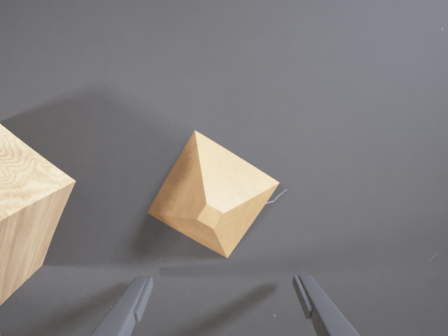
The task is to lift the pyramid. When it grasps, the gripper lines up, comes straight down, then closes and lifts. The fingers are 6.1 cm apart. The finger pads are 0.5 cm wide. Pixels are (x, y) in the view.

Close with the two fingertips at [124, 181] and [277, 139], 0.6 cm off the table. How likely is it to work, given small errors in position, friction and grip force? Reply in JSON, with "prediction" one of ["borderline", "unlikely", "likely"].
{"prediction": "unlikely"}
